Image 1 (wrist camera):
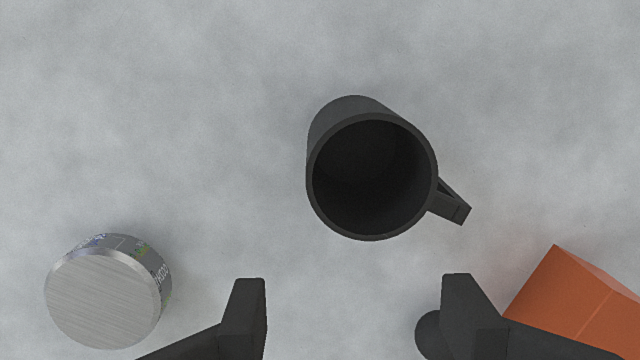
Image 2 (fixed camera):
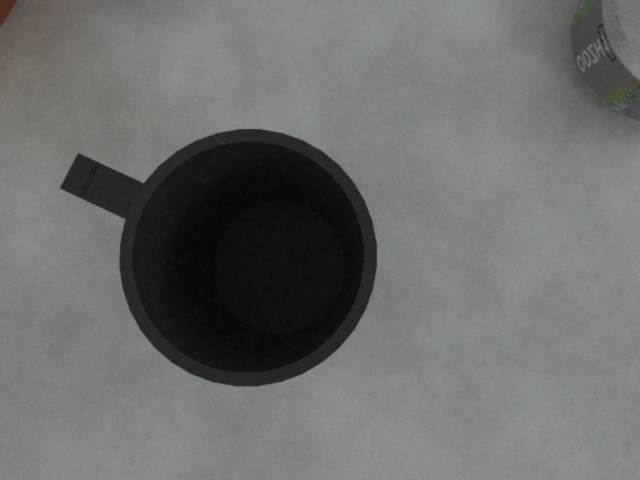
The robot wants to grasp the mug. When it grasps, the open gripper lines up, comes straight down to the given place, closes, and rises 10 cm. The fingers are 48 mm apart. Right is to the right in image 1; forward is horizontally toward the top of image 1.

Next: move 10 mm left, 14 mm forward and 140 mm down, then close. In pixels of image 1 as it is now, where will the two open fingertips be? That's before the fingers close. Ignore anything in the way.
[271, 151] and [355, 149]

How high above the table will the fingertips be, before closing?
76 mm

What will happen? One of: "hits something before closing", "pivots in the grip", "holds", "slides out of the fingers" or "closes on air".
holds

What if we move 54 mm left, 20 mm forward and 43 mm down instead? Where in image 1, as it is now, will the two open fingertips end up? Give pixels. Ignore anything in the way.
[123, 191] and [258, 188]

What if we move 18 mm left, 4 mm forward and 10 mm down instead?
[208, 275] and [370, 272]
